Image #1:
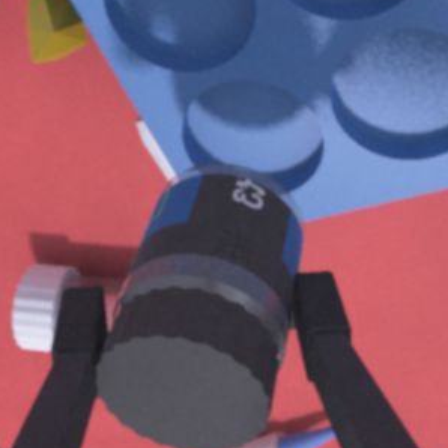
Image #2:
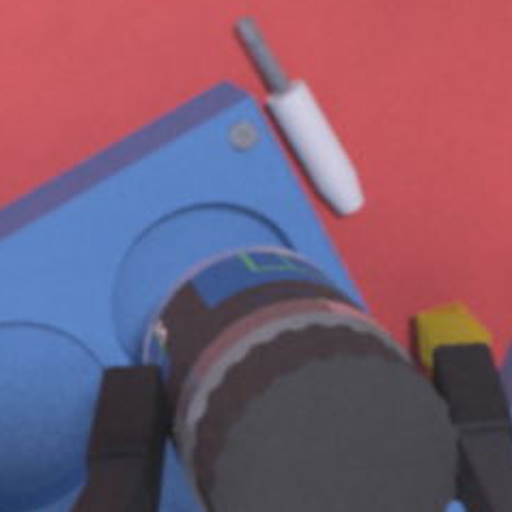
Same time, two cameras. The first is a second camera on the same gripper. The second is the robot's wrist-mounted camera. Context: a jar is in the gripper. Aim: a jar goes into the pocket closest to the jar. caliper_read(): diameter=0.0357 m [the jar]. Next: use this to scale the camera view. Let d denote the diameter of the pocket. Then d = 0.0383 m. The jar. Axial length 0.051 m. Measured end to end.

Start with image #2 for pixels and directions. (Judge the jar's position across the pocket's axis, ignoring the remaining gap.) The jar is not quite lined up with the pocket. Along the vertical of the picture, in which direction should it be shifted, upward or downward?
Downward
